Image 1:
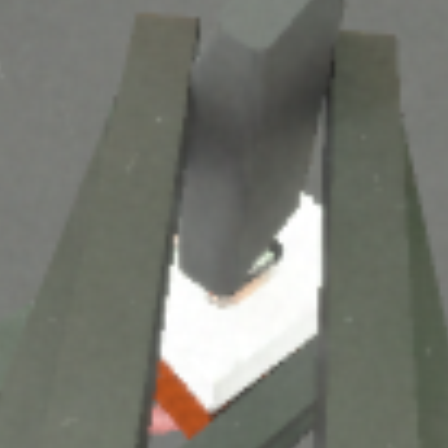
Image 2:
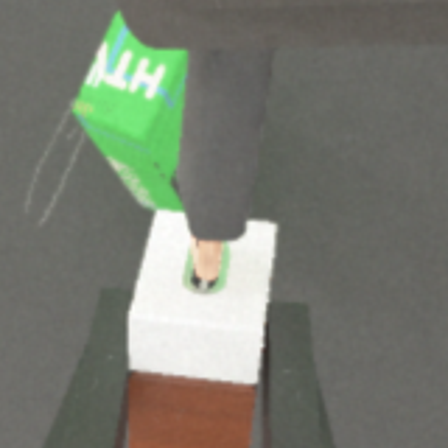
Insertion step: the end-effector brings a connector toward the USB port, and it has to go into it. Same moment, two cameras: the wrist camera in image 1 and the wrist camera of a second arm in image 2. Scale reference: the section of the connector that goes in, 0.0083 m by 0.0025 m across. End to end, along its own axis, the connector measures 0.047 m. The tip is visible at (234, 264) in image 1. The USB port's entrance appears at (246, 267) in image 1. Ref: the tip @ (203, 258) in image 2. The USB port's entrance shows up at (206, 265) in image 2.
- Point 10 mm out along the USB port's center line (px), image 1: (250, 220)
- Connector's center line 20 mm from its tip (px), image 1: (249, 168)
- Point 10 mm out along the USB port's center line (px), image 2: (211, 191)
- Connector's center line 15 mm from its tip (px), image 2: (218, 141)
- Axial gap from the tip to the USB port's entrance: 2.1 mm
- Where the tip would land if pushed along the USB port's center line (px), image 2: (202, 272)
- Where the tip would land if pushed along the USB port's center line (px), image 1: (233, 273)

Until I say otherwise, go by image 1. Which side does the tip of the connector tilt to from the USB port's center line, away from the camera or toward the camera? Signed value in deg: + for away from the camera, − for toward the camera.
+2

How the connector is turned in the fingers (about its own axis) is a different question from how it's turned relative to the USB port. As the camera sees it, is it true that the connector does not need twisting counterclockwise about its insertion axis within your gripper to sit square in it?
No

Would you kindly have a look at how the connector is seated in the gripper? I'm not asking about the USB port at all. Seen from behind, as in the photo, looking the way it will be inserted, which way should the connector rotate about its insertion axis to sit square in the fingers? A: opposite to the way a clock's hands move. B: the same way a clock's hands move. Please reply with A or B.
A

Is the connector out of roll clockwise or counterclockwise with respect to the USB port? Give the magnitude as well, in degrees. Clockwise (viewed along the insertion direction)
15° counterclockwise

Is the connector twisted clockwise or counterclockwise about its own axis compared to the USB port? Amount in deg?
15° counterclockwise
